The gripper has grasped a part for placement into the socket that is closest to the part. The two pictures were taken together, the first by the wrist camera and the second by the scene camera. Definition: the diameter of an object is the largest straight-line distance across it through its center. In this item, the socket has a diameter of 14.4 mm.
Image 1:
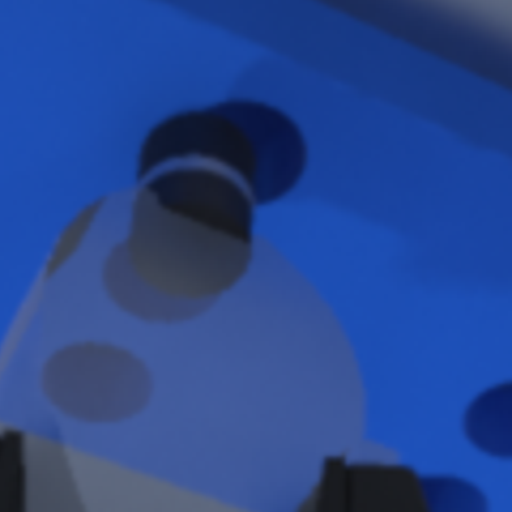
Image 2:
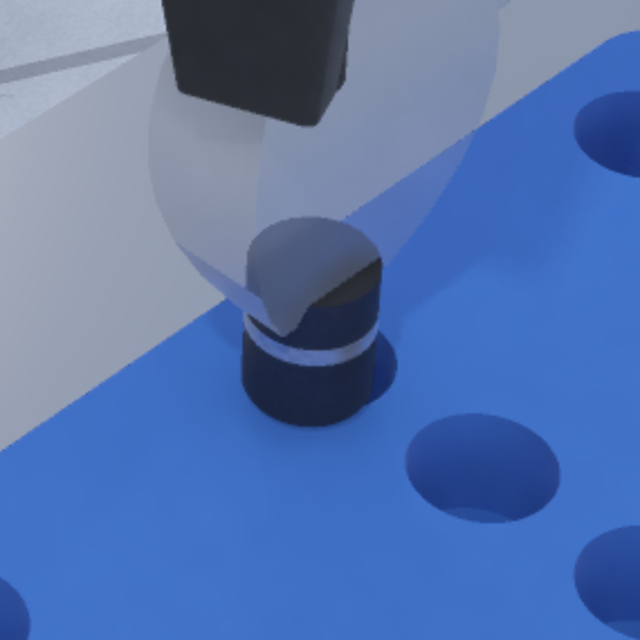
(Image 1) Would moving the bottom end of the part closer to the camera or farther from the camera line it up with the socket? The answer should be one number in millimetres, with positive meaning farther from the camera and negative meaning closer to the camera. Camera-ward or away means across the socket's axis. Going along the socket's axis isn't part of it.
0.1
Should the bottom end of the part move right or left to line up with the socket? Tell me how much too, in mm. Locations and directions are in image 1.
4.7 mm right
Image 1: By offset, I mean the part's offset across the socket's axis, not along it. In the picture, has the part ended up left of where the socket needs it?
Yes
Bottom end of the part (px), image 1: (197, 157)
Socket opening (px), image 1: (240, 155)
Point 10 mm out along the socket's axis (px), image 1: (237, 213)
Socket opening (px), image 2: (322, 360)
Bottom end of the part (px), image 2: (306, 383)
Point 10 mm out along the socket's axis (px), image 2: (328, 284)
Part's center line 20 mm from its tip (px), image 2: (316, 227)
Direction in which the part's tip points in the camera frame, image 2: [0.05, 0.81, 0.58]
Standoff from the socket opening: 1.0 mm
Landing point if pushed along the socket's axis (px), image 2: (306, 390)
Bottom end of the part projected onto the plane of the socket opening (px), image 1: (198, 151)
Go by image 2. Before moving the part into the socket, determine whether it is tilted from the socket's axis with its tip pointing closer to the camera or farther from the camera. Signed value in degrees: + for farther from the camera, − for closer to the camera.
0
